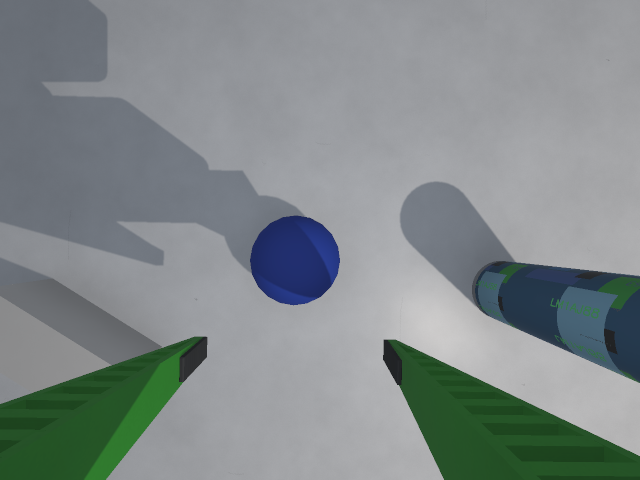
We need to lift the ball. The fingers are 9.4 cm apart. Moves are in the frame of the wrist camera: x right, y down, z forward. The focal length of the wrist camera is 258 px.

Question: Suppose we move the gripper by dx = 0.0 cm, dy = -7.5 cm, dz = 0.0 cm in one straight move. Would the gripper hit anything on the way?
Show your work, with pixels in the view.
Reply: Path of the gripper's tip: (295, 348) to (295, 207)
Height above the table: 9.5 cm to 9.5 cm
Nothing is in the way.
Answer: No
